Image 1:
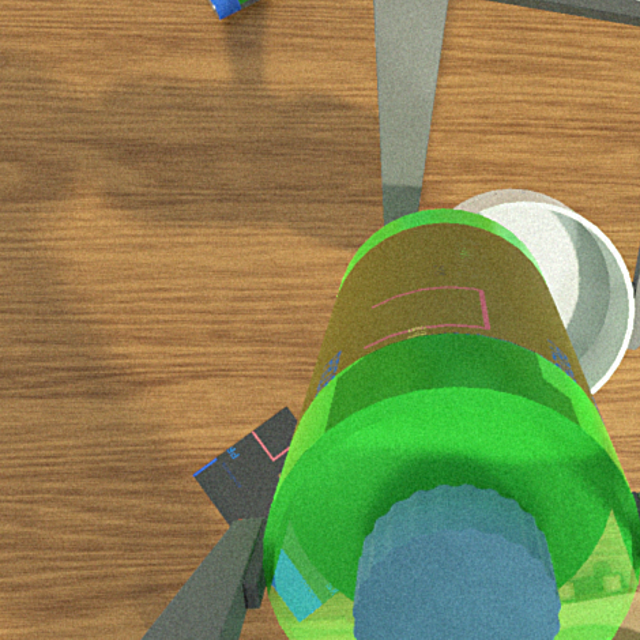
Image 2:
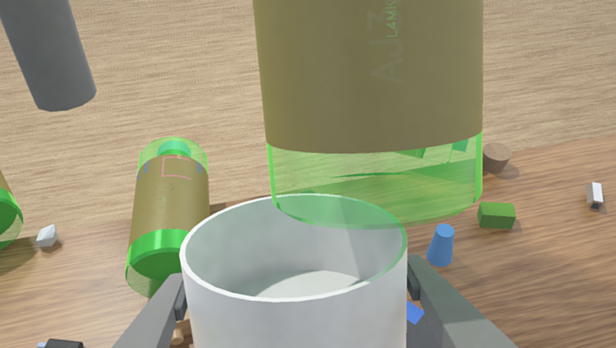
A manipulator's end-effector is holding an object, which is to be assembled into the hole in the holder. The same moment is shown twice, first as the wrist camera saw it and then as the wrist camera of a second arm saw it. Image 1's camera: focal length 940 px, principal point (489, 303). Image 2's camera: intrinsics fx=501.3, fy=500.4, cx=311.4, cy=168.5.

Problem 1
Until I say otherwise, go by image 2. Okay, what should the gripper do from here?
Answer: Swing the object's back end 6.3 degrees toward the viewer, pivoting on its leading end. Move the object 23.4 mm to the left and 2.3 mm toward the viewer. Then slide it straight in.
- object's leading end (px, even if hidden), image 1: (444, 310)
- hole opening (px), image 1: (524, 313)
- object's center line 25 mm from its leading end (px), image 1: (445, 341)
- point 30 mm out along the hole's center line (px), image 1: (535, 337)
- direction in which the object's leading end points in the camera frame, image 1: [-0.06, -0.31, 0.95]
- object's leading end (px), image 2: (374, 195)
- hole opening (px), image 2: (293, 236)
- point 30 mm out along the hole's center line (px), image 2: (286, 136)
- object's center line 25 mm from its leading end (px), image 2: (370, 108)
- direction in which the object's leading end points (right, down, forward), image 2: [0.07, 0.97, 0.23]
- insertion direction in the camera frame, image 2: [0.05, 0.94, 0.34]
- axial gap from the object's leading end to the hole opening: 10.7 mm
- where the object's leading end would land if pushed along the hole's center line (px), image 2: (374, 229)
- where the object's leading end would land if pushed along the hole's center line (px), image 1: (443, 302)
